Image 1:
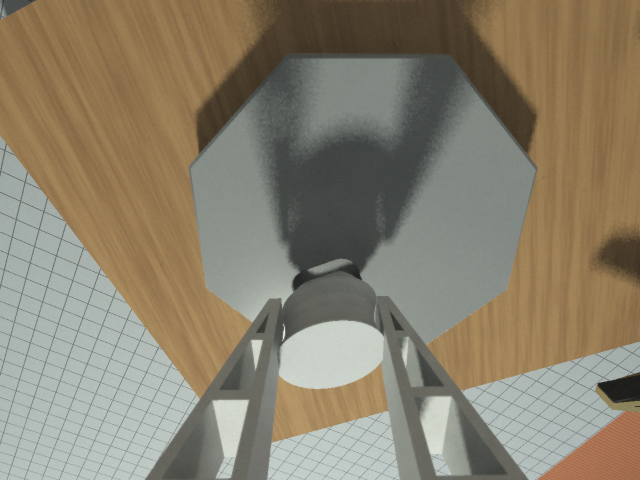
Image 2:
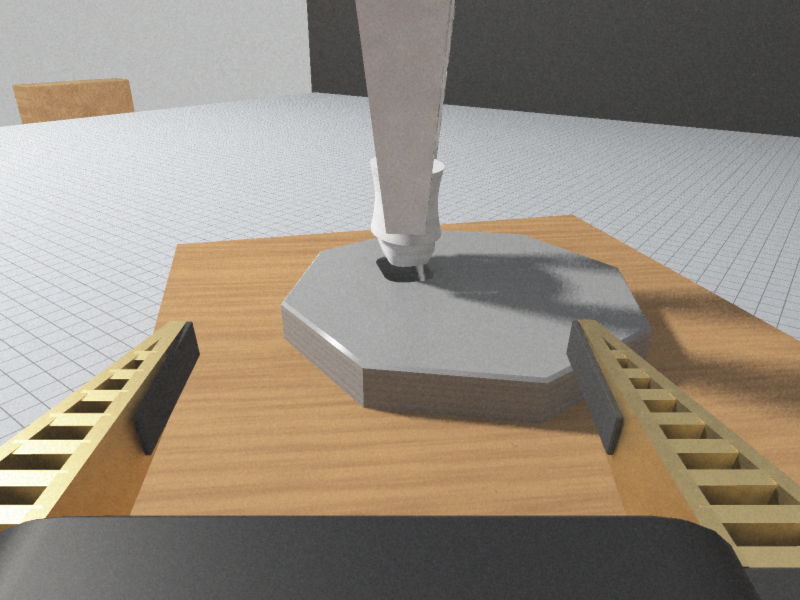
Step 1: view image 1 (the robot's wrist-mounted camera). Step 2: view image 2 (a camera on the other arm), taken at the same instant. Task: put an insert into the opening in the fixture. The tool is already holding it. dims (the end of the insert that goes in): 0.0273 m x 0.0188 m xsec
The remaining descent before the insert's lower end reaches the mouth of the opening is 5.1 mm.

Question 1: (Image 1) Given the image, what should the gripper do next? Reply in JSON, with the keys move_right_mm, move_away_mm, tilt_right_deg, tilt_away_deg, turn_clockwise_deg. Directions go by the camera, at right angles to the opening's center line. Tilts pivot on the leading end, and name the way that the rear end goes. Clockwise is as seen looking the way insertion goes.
{"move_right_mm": -0.1, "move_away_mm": 0.0, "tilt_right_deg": 0, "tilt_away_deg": 0, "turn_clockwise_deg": 0}
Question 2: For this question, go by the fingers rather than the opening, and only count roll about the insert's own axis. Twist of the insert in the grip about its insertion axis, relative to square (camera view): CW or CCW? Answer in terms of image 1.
CCW
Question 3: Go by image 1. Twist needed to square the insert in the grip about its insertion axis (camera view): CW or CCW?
CW
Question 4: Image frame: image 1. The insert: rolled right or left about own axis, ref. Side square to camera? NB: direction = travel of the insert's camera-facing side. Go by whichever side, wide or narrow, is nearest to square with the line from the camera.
left
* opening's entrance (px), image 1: (327, 285)
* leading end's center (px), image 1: (328, 292)
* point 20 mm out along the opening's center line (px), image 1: (328, 315)
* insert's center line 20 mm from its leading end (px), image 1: (328, 323)
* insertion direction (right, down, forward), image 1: [0.01, -0.45, 0.89]
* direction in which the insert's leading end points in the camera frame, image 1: [0.00, -0.45, 0.89]
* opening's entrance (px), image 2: (404, 267)
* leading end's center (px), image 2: (405, 255)
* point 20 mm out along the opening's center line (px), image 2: (405, 219)
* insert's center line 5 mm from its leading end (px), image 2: (405, 243)
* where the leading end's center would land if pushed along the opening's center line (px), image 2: (405, 267)
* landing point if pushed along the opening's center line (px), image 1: (327, 284)
